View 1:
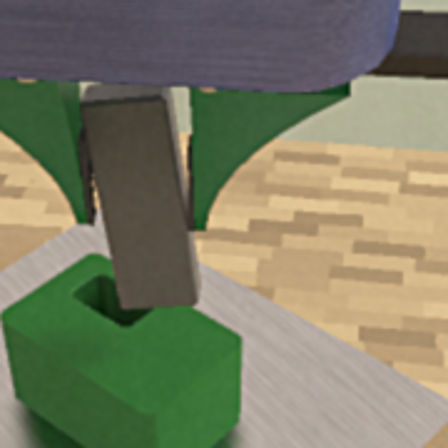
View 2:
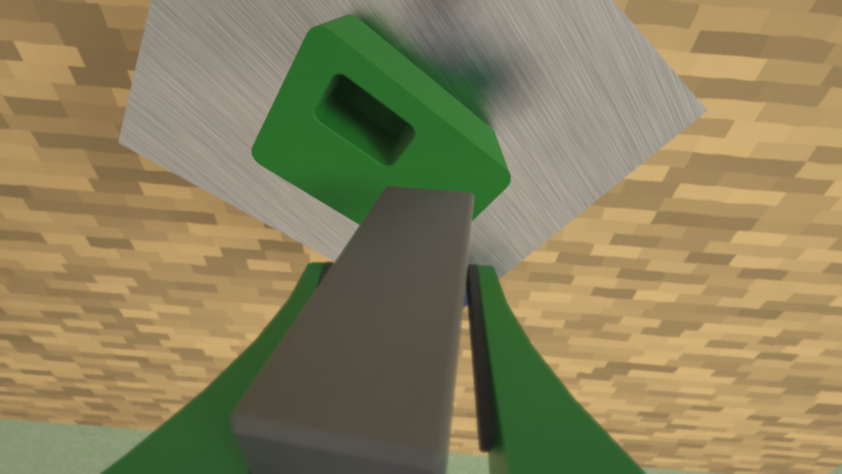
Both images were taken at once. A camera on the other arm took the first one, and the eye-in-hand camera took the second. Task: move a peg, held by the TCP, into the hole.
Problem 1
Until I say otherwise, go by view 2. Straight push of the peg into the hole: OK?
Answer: Not yet. Tilt the peg's tail end 9° right and 3° farther from the camera, pivoting on its leading end. Twist it 37° clockwise, as seen from its tail end. Move the peg 18.5 mm left and 9.9 mm closer to the camera. Then guide it straight in.

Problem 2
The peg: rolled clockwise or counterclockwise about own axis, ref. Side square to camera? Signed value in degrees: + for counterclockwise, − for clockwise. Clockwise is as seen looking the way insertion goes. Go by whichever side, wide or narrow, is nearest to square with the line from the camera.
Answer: 16
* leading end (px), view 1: x=162, y=298
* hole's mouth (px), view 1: x=112, y=299
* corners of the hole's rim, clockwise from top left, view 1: x=67, y=293, x=100, y=271, x=157, y=305, x=125, y=329
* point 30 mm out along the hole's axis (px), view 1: x=104, y=208
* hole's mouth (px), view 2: x=364, y=123
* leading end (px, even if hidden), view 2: x=428, y=208
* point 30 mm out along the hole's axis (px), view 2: x=333, y=183
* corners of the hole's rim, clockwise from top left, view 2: x=336, y=70, x=418, y=131, x=389, y=169, x=310, y=116
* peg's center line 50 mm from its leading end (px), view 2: x=355, y=417
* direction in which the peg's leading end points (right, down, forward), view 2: [0.17, -0.50, 0.85]
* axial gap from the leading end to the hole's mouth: 13.7 mm
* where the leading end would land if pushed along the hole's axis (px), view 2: x=429, y=180
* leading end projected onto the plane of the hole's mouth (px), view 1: x=163, y=338

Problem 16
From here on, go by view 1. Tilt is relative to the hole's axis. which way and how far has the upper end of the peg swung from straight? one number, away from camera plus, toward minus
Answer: +7°

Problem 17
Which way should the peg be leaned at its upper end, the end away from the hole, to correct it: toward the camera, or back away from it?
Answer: Toward the camera
